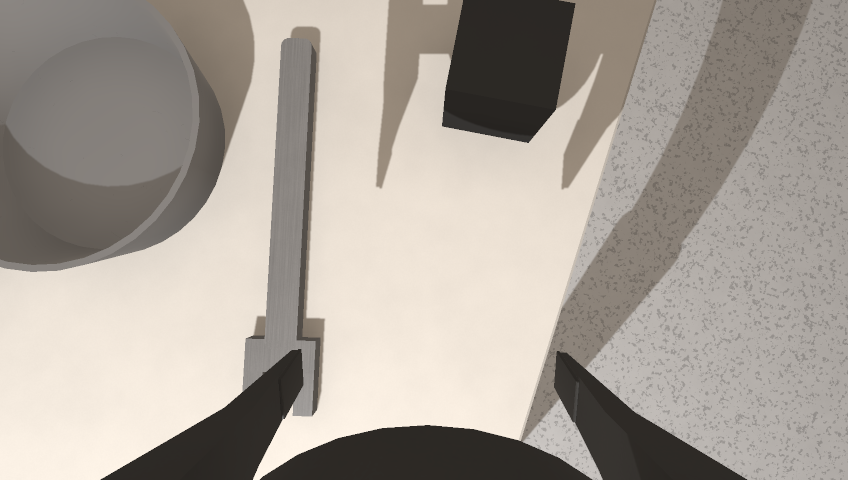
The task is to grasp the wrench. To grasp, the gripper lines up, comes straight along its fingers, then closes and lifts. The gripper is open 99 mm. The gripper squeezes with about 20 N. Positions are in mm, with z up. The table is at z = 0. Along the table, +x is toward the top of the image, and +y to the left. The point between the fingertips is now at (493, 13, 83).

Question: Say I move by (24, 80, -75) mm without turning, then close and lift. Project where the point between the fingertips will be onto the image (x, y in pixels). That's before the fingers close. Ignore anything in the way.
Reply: (290, 292)

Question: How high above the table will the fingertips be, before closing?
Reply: 9 mm

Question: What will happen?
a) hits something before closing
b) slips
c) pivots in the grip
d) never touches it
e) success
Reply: e
